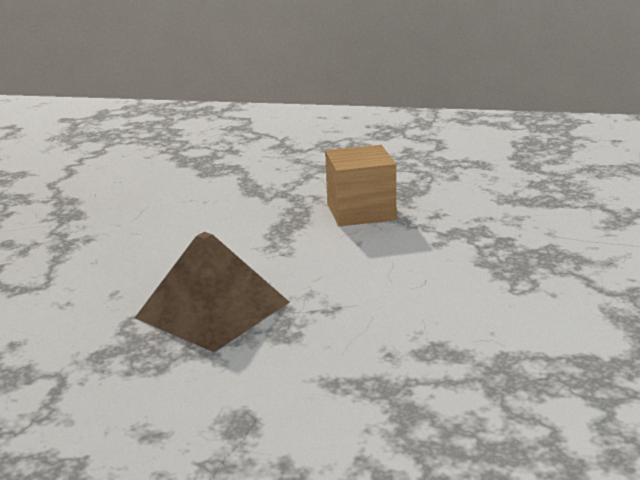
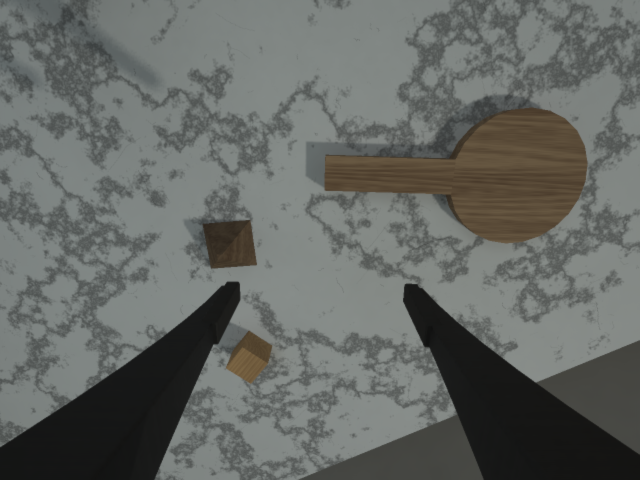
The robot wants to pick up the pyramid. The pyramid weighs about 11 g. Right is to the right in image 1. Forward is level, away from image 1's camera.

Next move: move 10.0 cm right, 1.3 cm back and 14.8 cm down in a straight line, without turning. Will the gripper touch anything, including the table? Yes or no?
Yes
